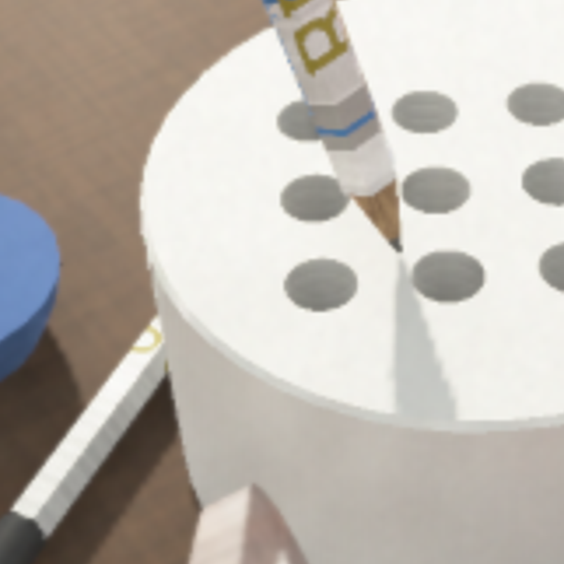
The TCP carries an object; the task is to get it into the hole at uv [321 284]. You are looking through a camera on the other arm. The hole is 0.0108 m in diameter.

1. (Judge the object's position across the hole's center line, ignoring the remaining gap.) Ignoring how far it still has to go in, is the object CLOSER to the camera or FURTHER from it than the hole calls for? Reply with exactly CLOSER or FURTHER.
FURTHER

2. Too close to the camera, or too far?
Too far.

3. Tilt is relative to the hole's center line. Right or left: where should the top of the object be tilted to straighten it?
right

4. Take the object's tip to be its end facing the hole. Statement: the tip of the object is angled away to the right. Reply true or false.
true

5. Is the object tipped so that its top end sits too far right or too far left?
left

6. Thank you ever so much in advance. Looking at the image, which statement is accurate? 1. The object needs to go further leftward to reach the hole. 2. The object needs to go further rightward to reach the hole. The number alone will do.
1

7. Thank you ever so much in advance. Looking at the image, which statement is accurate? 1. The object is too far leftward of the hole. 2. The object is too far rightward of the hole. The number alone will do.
2

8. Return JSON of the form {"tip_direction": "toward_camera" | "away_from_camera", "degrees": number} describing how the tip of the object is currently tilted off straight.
{"tip_direction": "toward_camera", "degrees": 4.6}
